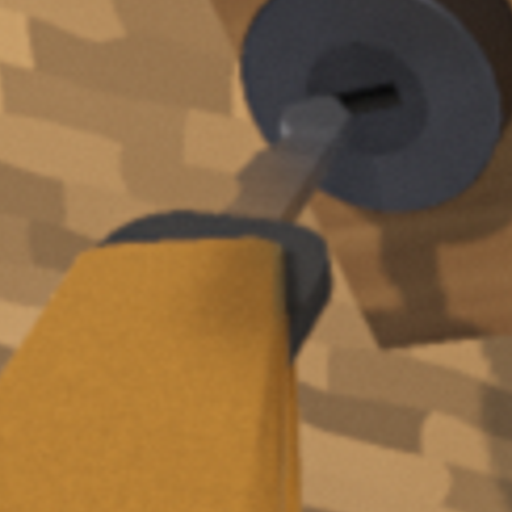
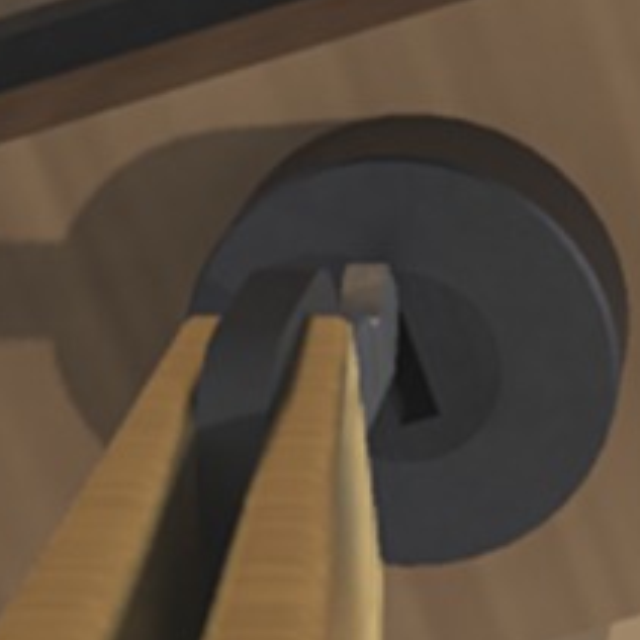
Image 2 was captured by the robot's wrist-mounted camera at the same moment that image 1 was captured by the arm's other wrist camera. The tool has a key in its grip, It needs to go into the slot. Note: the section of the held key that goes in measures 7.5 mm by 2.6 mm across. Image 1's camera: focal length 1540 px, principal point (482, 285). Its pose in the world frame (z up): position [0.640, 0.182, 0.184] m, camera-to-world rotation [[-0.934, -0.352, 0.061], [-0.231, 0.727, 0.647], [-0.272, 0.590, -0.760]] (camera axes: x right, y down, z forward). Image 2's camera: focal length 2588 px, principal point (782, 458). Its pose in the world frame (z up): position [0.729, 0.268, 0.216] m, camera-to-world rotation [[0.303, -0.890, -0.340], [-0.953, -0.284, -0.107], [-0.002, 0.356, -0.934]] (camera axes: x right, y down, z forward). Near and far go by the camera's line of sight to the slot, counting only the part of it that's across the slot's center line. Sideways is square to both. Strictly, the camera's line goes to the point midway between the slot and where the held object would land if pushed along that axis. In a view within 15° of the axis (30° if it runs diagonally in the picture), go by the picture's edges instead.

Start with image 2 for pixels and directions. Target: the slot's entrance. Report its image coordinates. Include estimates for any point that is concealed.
(400, 368)

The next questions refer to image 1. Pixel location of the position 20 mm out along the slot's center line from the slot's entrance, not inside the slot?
(297, 204)

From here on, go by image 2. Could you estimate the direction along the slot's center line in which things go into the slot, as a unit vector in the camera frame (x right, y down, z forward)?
[0.00, -0.36, 0.93]

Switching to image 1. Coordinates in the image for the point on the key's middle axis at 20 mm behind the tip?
(255, 211)

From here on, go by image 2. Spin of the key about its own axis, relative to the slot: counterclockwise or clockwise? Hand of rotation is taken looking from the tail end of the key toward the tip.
Clockwise

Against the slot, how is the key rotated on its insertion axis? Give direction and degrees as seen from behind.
Clockwise 17°

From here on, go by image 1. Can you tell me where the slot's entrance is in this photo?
(366, 99)

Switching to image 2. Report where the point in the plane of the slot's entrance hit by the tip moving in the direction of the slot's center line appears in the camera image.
(377, 303)

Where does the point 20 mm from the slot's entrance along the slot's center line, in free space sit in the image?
(353, 477)

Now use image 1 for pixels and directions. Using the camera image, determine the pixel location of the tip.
(327, 107)

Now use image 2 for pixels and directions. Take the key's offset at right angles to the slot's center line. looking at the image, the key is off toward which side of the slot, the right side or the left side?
the left side

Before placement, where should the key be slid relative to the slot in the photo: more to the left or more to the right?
It should be slid more to the right.

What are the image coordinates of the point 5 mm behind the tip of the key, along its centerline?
(365, 327)

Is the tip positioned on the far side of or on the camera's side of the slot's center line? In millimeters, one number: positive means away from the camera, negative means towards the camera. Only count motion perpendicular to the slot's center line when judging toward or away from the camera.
-4

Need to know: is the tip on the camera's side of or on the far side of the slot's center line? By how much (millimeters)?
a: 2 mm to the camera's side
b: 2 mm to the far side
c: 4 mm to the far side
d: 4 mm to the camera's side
d

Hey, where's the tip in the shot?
(377, 304)

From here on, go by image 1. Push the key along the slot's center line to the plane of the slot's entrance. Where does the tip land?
(327, 106)

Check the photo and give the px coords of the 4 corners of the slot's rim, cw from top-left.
(329, 94), (393, 81), (403, 105), (340, 117)
